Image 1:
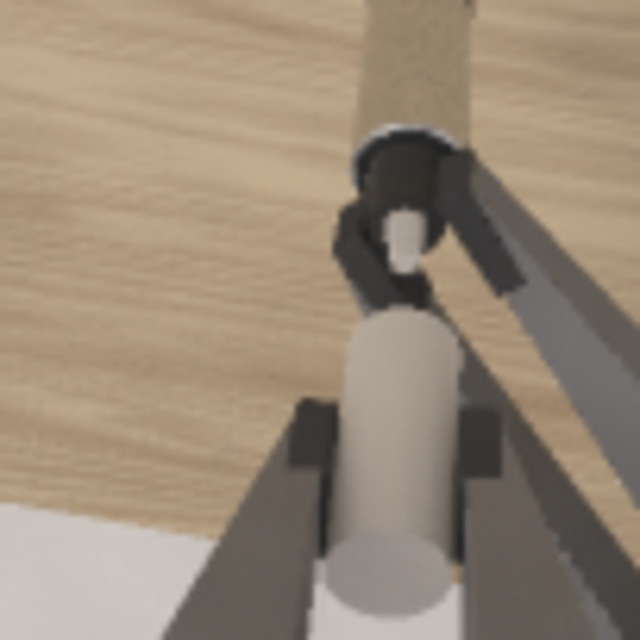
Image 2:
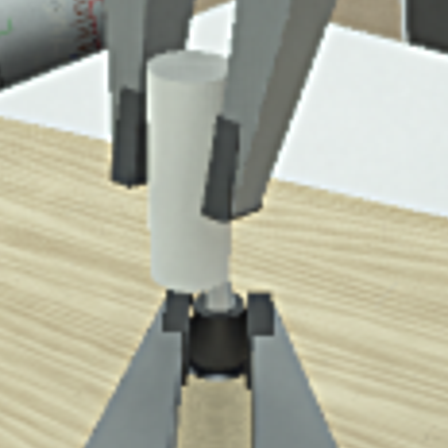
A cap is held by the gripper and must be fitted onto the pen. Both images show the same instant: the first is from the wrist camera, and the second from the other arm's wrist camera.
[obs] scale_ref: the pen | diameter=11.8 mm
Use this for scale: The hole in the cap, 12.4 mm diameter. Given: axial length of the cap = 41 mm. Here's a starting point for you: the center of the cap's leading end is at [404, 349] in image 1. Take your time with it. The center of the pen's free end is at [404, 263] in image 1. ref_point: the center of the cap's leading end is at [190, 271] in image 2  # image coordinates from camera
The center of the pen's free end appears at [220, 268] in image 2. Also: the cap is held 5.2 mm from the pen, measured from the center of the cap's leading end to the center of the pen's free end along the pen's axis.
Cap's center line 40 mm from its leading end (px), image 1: [388, 567]
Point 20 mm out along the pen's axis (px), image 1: [398, 359]
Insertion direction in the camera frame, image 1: [0.02, -0.62, 0.79]
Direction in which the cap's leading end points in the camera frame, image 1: [0.03, -0.61, 0.79]
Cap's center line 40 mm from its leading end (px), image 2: [191, 72]
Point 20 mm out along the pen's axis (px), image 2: [222, 180]
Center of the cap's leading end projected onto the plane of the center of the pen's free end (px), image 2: [190, 294]
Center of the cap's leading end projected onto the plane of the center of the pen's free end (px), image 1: [405, 325]
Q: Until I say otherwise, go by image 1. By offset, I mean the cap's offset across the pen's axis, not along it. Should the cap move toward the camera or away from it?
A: toward
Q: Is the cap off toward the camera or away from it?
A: away
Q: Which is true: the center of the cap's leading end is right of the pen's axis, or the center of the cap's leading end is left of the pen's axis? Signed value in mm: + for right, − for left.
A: 1
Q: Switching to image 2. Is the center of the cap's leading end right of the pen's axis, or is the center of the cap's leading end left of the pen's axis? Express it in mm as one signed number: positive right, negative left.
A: -6
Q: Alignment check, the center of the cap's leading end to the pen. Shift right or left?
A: Right
